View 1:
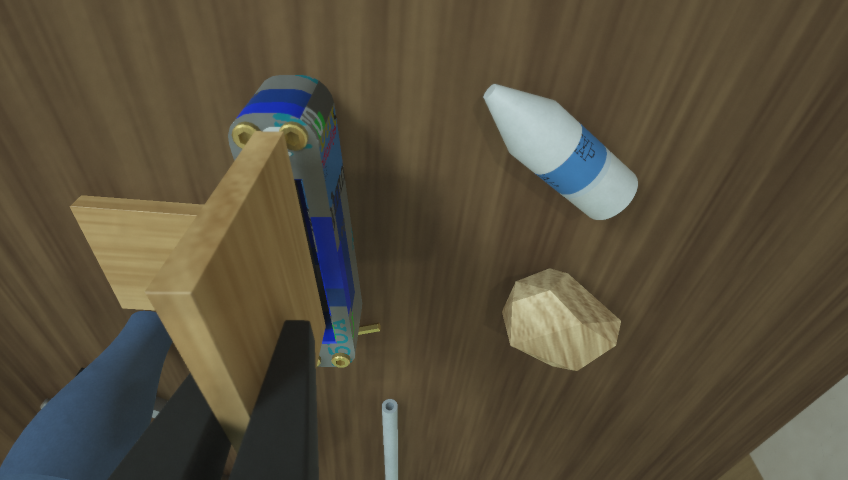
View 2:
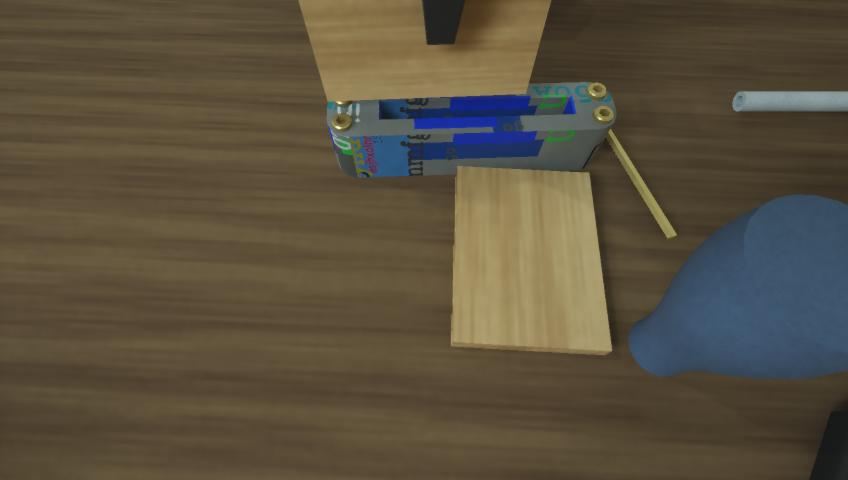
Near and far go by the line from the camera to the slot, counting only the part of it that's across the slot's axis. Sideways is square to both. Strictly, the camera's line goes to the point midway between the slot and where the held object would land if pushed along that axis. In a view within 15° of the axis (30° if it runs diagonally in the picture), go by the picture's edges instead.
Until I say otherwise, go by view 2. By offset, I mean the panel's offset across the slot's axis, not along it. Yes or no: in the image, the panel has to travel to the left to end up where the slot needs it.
No
